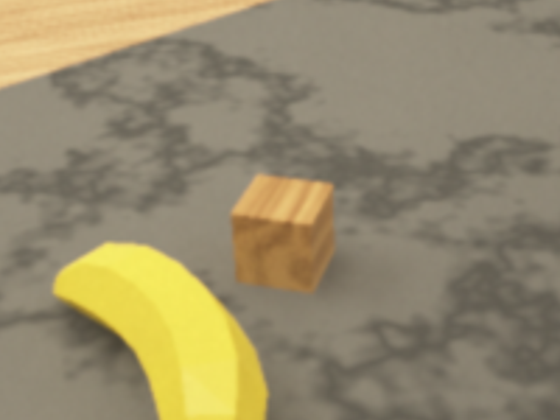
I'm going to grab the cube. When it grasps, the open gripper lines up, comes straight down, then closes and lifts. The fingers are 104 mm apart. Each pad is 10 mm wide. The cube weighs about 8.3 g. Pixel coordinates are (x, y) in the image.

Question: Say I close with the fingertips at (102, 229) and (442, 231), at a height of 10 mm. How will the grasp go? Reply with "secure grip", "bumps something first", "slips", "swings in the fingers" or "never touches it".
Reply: secure grip
